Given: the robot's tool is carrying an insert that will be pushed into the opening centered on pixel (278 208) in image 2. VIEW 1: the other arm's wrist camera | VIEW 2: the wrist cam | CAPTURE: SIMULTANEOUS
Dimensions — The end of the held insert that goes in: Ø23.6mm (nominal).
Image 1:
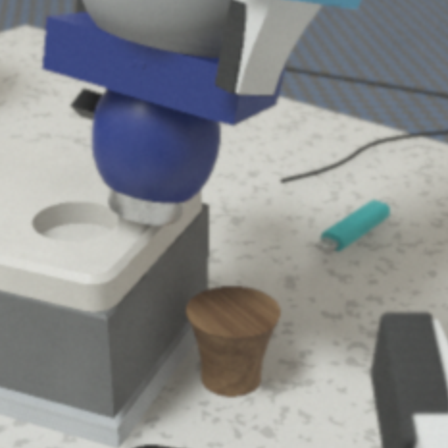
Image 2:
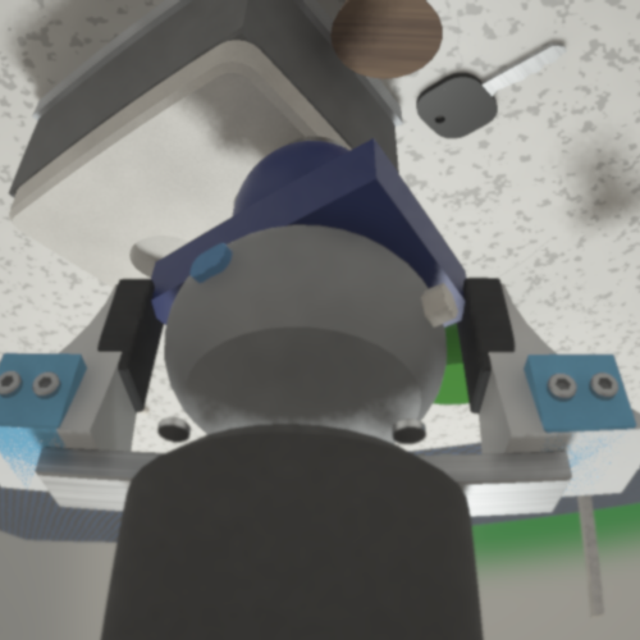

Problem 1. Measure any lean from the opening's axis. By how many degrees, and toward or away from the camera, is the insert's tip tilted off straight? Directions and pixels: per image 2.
13 degrees, away from the camera.

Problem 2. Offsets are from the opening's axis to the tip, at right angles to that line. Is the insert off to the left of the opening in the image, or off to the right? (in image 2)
It's off to the right.

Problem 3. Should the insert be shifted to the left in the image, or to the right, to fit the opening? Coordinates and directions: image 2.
It should be shifted to the left.

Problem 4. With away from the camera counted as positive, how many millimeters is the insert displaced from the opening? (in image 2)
-19.4 mm

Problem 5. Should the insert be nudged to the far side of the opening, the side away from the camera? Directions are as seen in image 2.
Yes

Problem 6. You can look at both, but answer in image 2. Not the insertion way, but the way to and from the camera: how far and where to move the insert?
19.4 mm farther from the camera
